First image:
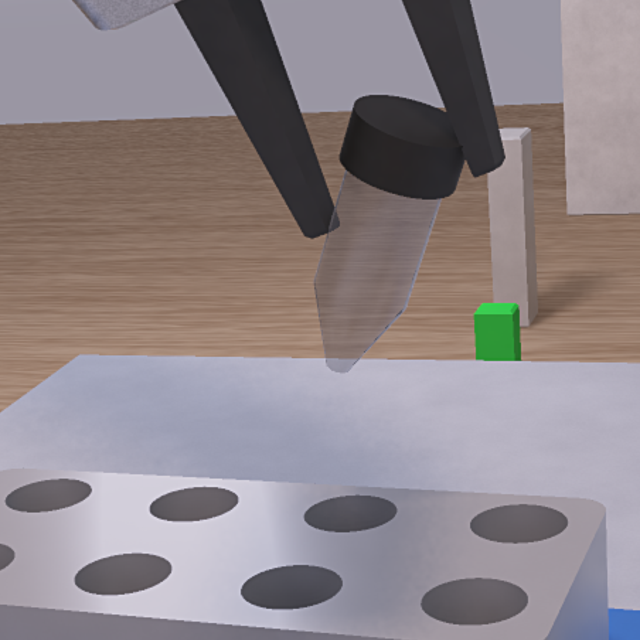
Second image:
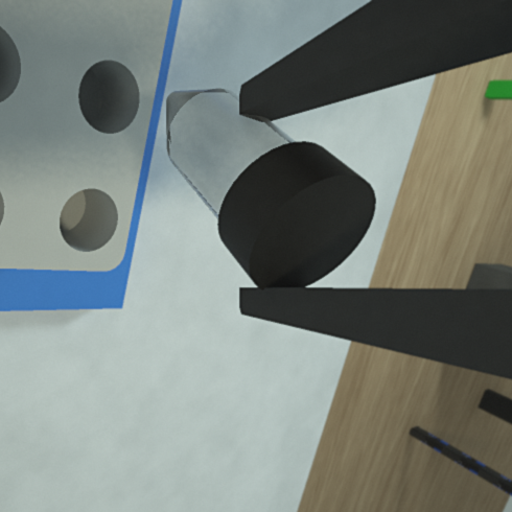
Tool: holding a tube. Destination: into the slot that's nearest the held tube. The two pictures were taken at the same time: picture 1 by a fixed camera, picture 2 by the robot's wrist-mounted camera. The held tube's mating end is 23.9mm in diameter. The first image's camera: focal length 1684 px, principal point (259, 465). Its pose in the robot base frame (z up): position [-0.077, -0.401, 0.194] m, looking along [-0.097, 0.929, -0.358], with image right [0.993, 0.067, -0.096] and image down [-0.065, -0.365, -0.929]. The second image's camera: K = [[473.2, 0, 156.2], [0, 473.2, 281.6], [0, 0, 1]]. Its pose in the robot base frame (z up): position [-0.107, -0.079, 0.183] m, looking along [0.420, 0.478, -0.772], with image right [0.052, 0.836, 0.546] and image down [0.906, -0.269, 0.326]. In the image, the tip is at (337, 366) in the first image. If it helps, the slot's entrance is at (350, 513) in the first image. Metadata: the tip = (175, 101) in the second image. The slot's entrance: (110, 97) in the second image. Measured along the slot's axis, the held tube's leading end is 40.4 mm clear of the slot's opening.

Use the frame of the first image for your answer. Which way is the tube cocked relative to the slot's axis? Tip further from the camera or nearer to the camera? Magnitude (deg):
12° further
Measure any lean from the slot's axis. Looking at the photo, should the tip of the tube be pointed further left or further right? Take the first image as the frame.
It should be pointed further right.
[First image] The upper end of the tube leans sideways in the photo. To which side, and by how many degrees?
Right, 19°
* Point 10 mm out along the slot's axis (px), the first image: (347, 477)
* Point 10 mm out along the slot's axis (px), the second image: (124, 98)
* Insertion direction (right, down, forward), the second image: [-0.55, -0.33, 0.77]
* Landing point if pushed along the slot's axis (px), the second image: (109, 97)
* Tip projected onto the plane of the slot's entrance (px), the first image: (349, 513)
